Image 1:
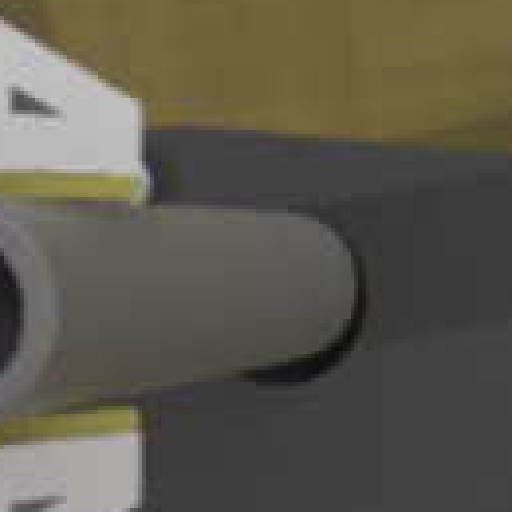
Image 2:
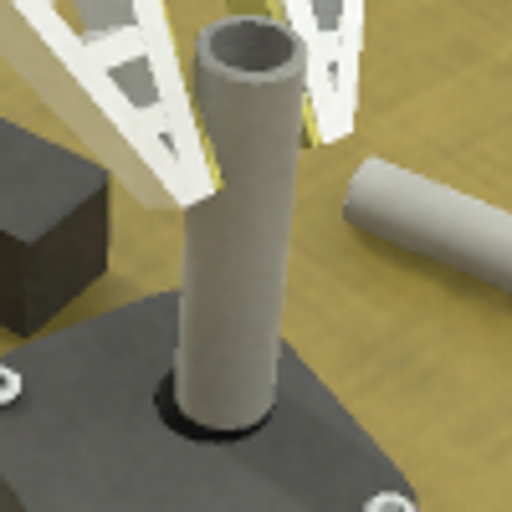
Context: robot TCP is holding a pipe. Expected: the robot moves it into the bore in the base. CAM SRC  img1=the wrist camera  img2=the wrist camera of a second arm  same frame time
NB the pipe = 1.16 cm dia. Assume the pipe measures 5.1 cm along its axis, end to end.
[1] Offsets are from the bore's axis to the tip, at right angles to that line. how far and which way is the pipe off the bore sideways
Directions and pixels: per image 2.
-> 1 mm right
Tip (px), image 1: (284, 285)
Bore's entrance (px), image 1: (280, 297)
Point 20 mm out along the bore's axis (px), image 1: (181, 308)
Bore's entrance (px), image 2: (213, 400)
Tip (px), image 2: (224, 393)
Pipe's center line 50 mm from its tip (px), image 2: (251, 50)
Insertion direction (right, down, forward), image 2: [-0.09, 0.59, 0.80]
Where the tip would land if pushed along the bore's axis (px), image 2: (224, 400)
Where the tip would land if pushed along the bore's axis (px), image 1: (289, 285)
